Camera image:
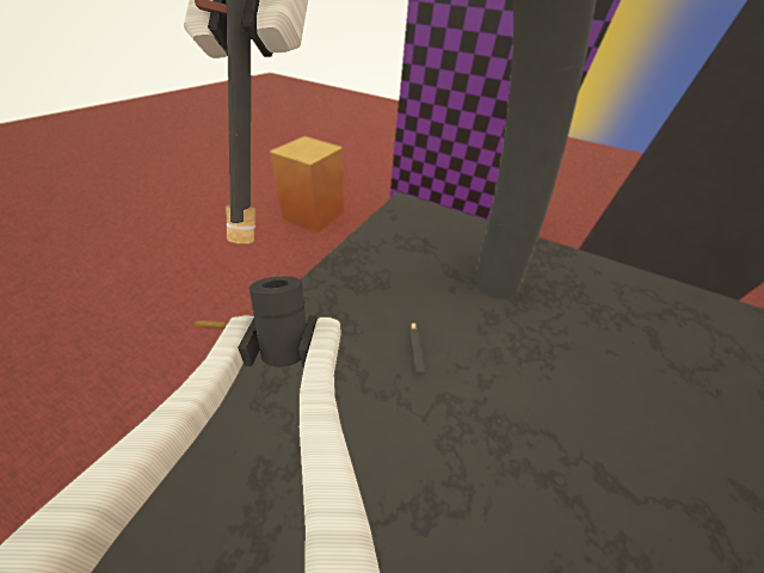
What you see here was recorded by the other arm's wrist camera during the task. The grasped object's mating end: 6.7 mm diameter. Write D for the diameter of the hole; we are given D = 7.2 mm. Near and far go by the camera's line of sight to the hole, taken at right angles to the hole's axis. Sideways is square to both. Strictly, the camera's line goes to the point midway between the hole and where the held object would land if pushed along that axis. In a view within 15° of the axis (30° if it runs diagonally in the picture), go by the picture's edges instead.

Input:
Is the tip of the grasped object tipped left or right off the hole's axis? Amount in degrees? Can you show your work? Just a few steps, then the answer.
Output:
Tip at [240, 240]
30 mm back along its center line: [240, 116]
If it were straight, that would be at [219, 114]
The difference has a component of 21.5 px right
At about 4.7 px/mm, that's 21.5 / 4.7 = 4.6 mm
Its tail end leans asin(4.6 / 30) = 9° that way, so its tip points left
Final answer: 9° left
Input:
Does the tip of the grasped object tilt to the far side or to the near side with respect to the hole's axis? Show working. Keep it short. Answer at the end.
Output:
If it were straight, the grasped object would be seen about 80° from end-on
It's seen about 74° from end-on
Its tail end leans 80 - 74 = 6° to the near side, so its tip points to the far side
Final answer: far side
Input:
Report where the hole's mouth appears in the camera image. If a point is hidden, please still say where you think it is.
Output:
[275, 283]
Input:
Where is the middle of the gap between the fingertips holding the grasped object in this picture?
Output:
[241, 44]
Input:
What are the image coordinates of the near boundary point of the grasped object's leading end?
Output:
[240, 243]
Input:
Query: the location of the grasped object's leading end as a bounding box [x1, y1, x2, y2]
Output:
[227, 236, 254, 243]
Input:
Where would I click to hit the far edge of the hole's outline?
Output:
[274, 279]
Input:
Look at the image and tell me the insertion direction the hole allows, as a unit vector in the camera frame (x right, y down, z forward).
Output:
[0.01, 0.94, 0.34]
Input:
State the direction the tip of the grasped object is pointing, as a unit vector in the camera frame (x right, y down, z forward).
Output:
[-0.17, 0.91, 0.37]
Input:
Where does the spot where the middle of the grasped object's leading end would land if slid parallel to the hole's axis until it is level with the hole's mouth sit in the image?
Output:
[248, 283]
